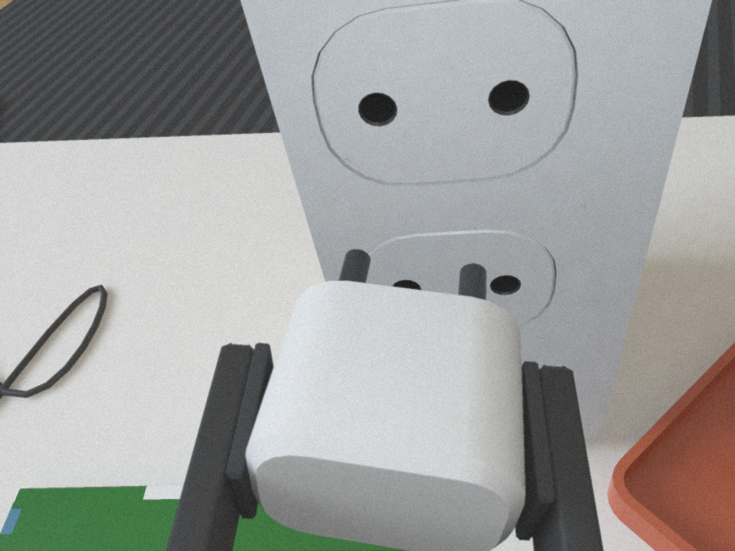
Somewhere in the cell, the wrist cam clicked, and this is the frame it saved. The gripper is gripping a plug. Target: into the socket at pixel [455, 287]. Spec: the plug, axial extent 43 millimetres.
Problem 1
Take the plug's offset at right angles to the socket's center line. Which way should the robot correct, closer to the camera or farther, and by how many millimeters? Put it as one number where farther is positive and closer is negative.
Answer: +17.2 mm
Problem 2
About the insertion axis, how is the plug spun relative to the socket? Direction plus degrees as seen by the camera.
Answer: CW 10°
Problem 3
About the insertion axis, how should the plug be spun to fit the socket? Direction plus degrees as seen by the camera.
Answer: CCW 10°
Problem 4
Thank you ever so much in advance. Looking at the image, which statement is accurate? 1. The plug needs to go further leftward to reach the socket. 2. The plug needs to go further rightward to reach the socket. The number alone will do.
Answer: 2
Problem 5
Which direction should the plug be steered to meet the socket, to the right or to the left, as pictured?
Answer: It should be steered to the right.
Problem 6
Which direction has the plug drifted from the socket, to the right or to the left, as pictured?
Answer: It has drifted to the left.
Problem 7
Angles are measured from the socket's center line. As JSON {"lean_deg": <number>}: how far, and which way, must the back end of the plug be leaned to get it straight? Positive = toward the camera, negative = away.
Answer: {"lean_deg": -6}
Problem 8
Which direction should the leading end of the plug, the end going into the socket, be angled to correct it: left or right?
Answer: left
